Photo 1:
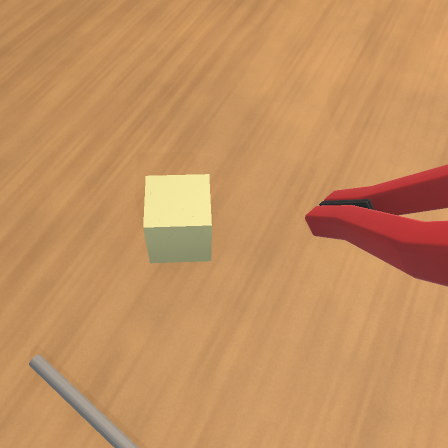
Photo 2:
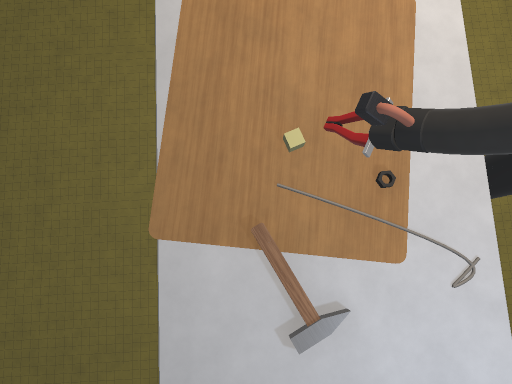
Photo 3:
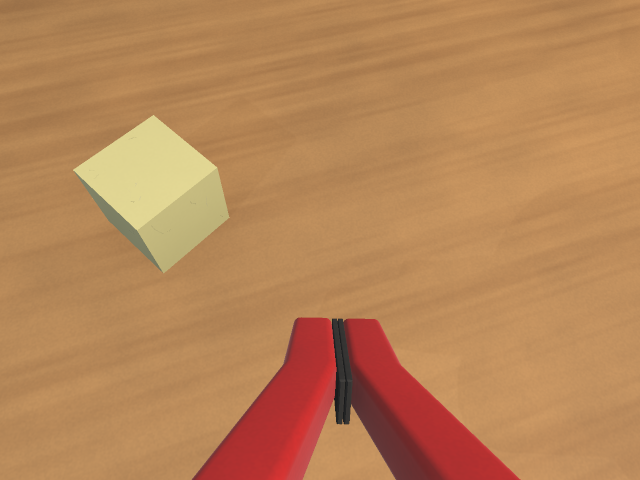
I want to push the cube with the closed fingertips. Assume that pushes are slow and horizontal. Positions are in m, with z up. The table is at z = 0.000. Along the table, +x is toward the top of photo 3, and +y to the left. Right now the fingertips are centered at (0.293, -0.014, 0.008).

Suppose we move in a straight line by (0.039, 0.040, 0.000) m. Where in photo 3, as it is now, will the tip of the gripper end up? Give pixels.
(200, 207)

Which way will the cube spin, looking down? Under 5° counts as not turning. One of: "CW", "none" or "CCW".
CCW

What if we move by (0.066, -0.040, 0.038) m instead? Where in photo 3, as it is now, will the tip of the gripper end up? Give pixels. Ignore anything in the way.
(493, 49)

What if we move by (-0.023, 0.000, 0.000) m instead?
(337, 432)
